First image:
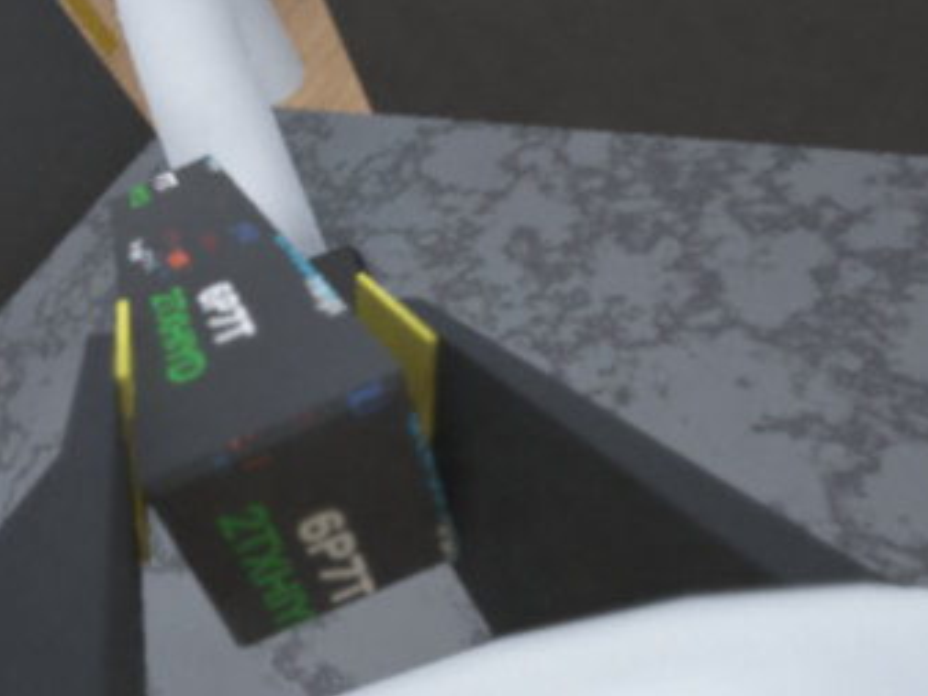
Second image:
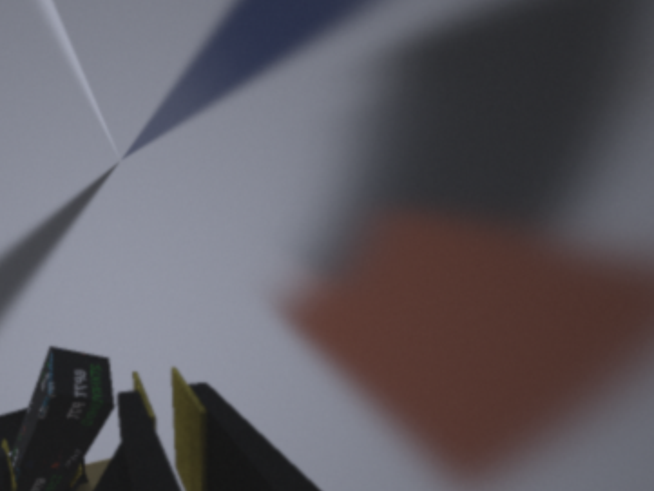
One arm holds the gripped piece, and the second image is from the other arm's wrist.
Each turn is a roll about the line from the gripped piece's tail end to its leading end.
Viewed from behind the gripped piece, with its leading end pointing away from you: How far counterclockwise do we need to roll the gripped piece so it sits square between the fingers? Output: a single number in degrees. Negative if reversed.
-18.6

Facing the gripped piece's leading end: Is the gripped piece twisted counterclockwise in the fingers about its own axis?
No

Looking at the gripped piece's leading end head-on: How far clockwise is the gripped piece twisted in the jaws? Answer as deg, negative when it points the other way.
18.6

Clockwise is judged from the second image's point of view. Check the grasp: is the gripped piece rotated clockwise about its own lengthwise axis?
Yes
